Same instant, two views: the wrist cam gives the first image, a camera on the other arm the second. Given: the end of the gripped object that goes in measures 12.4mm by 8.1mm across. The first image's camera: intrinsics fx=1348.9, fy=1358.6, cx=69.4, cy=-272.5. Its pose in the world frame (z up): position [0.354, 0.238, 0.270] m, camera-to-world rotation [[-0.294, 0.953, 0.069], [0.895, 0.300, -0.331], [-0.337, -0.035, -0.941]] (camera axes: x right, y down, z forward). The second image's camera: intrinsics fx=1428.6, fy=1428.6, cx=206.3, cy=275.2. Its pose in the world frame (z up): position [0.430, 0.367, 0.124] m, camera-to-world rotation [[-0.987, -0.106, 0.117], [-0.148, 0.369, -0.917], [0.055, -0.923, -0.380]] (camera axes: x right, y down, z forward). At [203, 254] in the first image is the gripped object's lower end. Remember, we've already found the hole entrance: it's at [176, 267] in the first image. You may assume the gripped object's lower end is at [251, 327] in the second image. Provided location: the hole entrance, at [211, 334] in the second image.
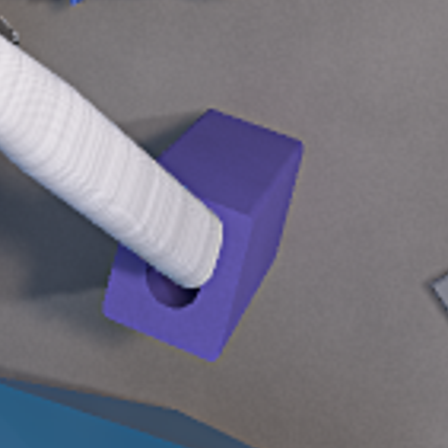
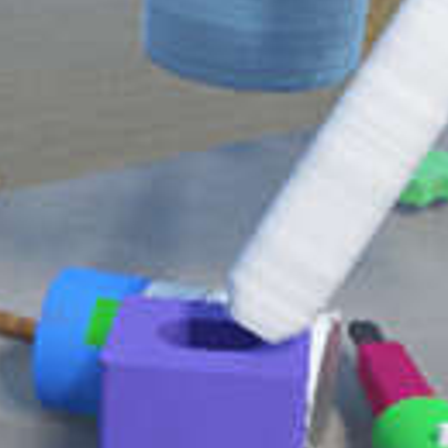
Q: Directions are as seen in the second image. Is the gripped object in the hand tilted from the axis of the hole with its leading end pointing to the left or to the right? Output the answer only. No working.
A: left

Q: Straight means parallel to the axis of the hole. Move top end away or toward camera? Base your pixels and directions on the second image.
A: toward

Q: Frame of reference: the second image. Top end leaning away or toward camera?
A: away

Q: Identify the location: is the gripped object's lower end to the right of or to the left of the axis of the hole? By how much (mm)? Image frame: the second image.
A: right, 5.0 mm

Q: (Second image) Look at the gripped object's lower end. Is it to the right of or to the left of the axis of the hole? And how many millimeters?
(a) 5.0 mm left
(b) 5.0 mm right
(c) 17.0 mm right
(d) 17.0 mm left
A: b

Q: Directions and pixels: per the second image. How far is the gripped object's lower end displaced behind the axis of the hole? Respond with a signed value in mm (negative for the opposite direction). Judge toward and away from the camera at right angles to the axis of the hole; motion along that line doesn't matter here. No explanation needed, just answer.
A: -4.6
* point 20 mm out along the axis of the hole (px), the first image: [141, 311]
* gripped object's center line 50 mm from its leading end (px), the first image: [80, 155]
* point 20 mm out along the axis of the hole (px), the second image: [220, 183]
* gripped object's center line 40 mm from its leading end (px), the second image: [435, 46]
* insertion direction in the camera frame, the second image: [-0.05, 0.92, 0.38]
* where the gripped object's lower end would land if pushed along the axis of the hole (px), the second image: [250, 353]
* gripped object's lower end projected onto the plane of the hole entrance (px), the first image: [208, 247]
